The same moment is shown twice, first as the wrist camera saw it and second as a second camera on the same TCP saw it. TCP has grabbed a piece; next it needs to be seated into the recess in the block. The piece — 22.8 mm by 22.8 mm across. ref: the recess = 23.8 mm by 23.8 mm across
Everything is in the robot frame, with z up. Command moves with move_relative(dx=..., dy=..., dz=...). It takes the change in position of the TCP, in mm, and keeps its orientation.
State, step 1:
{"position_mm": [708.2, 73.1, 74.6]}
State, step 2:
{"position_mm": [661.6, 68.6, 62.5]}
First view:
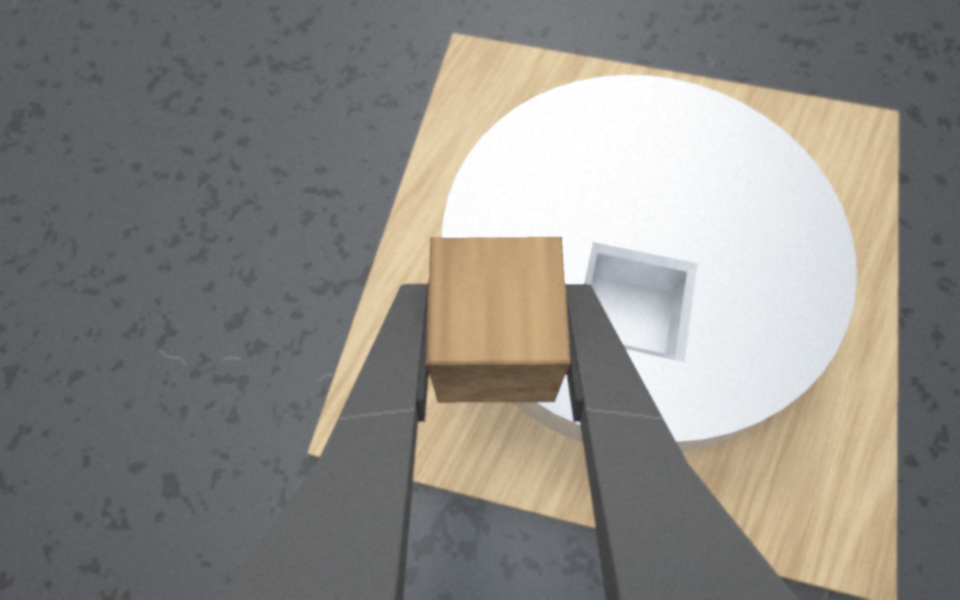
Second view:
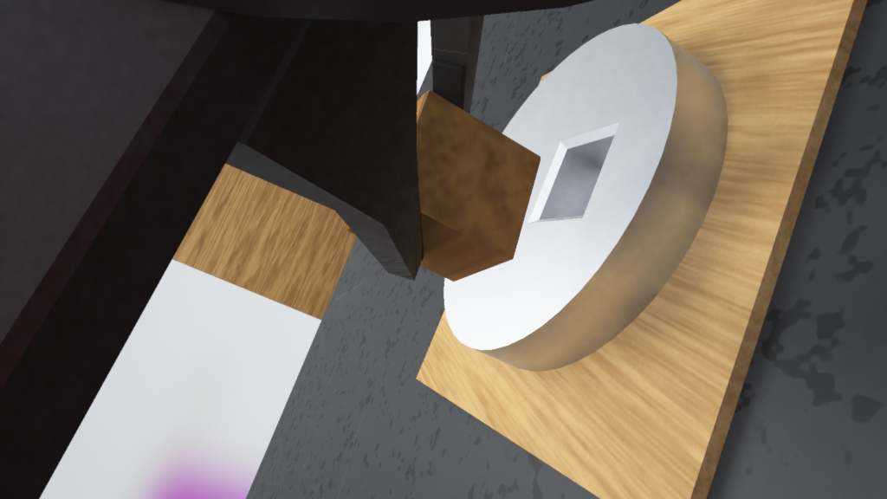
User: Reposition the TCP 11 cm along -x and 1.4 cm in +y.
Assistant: move_relative(dx=-110.0, dy=14.0, dz=0.0)
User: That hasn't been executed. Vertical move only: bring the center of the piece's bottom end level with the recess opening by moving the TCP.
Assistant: move_relative(dx=0.0, dy=0.0, dz=-28.4)
